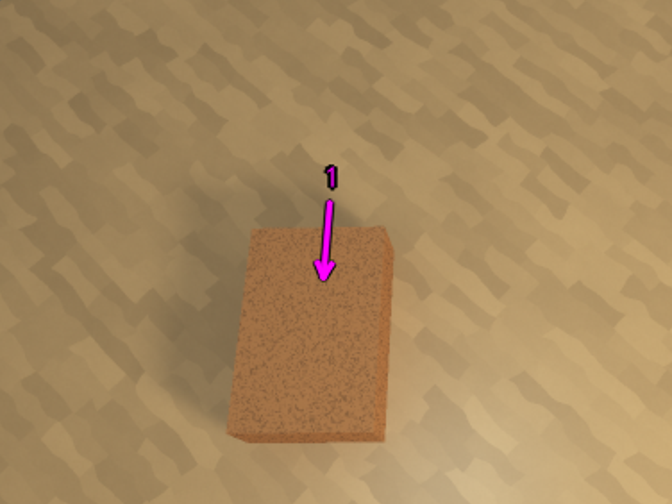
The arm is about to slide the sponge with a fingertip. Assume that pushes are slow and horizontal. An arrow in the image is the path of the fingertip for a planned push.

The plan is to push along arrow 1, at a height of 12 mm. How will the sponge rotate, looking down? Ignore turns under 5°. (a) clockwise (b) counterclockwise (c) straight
c
